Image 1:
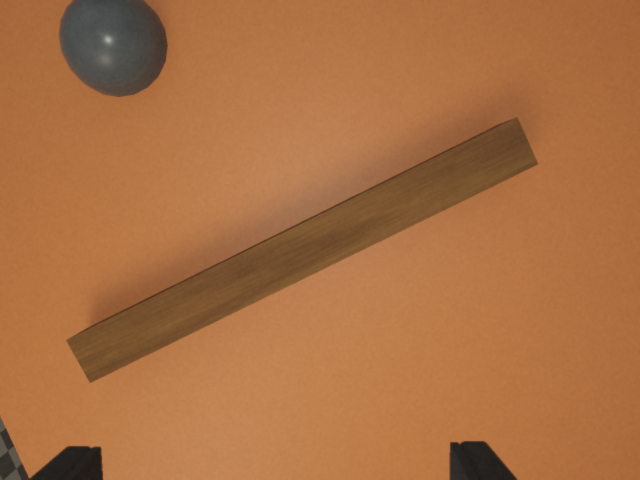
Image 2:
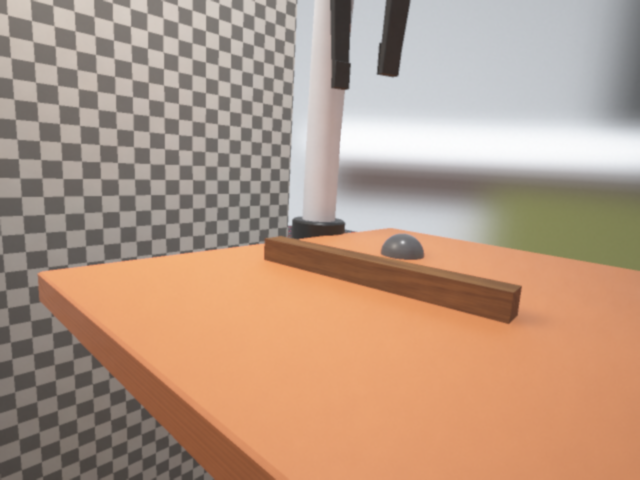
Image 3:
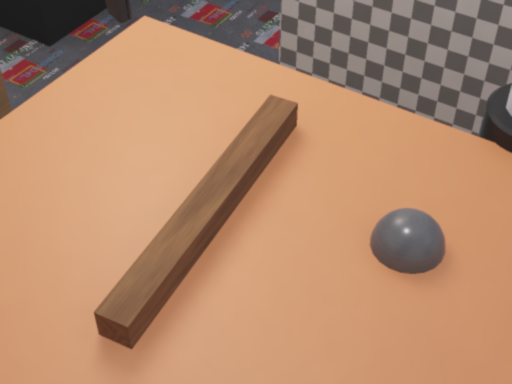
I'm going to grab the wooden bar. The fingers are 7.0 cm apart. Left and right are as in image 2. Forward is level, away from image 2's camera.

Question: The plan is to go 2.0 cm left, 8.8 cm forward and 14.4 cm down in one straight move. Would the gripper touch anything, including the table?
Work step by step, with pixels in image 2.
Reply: Path of the gripper's tip: (361, 82) to (327, 229)
Height above the table: 18.3 cm to 3.9 cm
Nothing is in the way.
Answer: No.
